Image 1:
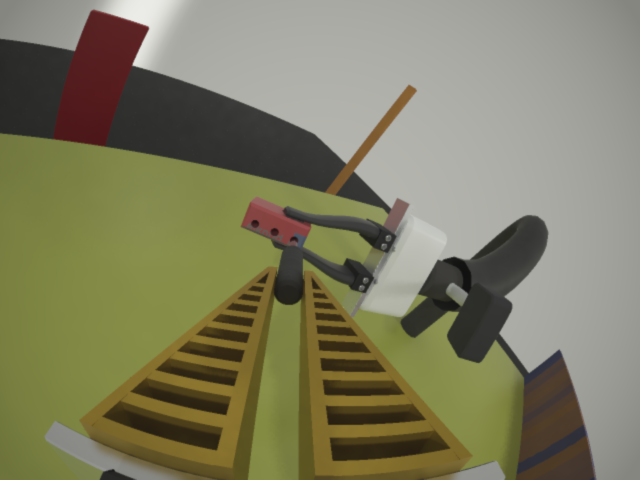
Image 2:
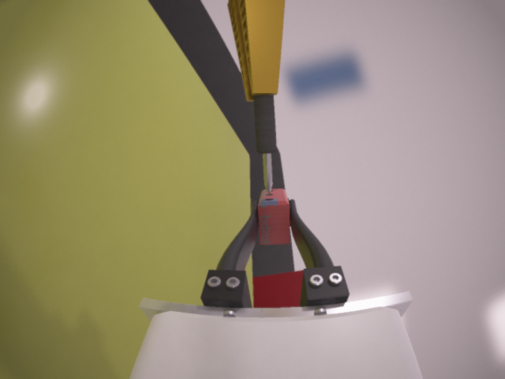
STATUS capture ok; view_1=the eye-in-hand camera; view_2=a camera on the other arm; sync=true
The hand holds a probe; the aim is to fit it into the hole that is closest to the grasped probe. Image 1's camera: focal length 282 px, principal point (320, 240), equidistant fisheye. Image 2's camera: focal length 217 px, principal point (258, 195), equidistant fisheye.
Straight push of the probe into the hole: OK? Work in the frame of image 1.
Yes. It's lined up and straight, so guide it straight in.
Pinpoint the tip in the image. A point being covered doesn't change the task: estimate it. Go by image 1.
(294, 241)
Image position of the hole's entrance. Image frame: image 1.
(294, 240)
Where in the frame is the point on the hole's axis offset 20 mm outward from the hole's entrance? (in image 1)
(293, 249)
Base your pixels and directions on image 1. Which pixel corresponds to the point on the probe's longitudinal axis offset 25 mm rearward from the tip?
(292, 252)
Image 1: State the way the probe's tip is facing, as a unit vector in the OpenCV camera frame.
[-0.05, -0.29, 0.96]
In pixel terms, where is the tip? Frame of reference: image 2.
(269, 196)
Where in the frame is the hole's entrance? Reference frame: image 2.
(269, 199)
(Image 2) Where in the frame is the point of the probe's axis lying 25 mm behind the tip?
(267, 159)
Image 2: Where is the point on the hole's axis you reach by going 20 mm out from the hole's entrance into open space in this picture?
(267, 170)
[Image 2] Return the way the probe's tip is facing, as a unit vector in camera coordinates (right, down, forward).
[0.06, 0.98, 0.20]
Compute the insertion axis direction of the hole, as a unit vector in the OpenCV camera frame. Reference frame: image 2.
[0.06, 0.98, 0.20]
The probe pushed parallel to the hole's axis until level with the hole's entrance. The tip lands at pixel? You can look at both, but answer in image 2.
(269, 199)
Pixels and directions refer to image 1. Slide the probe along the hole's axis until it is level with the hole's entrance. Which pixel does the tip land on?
(294, 240)
